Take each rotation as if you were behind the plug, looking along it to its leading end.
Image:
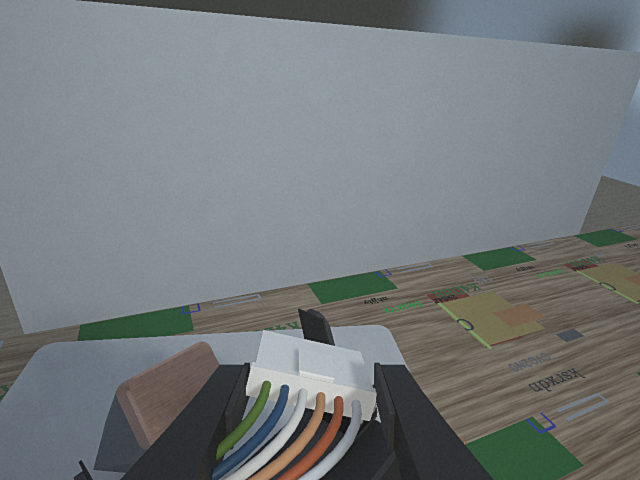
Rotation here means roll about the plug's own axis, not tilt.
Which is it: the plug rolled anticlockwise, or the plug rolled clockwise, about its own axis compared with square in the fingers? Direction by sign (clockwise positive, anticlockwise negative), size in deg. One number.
15
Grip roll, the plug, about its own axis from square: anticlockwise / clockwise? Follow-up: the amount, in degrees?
15° clockwise
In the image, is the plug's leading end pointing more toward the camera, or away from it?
away
